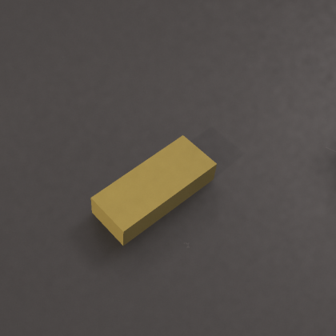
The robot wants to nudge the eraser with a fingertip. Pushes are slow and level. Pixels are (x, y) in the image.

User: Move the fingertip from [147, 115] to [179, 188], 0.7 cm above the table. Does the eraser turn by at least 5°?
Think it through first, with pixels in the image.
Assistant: In the image, it goes mostly down.
The center of mass is at [154, 188].
The push's line passes right of the center of mass.
Pushing down, right of the center of mass, turns it clockwise.
Answer: Yes.
